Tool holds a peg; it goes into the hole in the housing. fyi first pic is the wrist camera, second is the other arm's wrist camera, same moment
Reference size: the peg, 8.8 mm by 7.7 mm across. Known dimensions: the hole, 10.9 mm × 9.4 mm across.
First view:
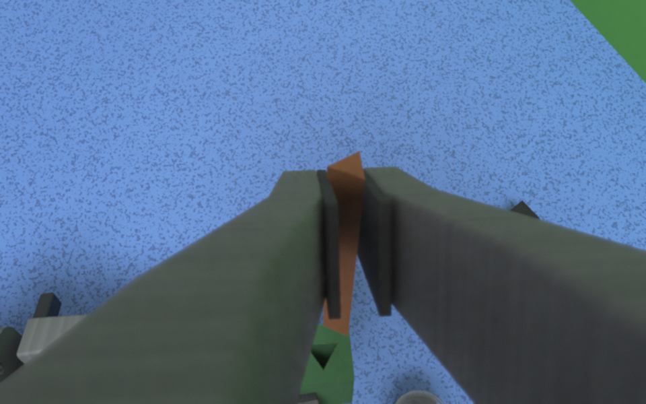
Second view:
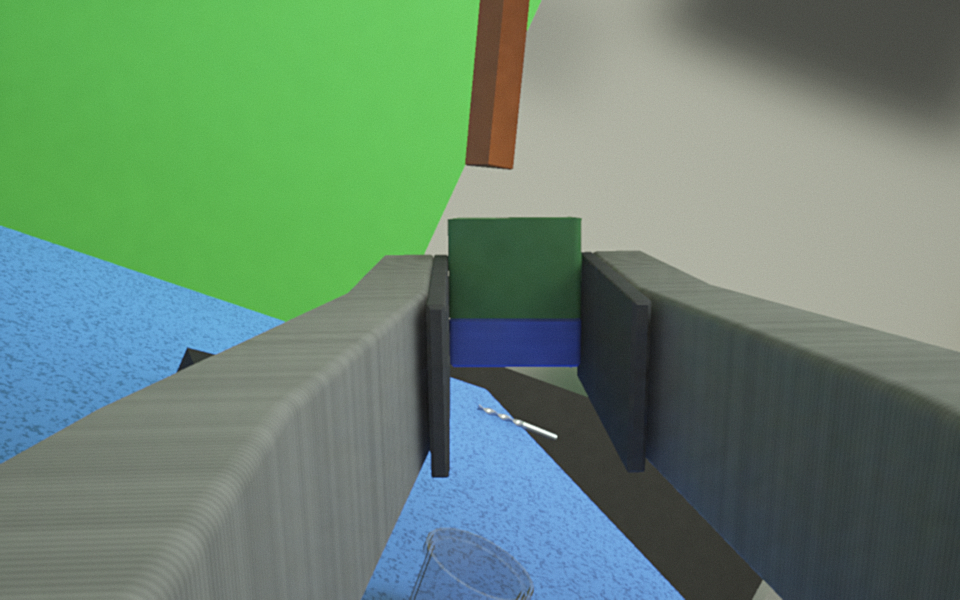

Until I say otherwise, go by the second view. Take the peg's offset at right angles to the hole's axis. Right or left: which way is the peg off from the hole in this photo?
It's off to the left.
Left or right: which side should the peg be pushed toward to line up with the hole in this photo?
right
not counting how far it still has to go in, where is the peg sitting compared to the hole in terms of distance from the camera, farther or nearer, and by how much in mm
farther, 5.8 mm
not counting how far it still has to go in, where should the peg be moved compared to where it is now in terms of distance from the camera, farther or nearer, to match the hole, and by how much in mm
nearer, 5.8 mm
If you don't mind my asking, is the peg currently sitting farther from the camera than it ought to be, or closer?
farther
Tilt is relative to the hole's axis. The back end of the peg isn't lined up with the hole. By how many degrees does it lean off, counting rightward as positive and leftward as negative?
+6°
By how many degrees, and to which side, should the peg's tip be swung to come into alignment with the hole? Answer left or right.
6 degrees, right
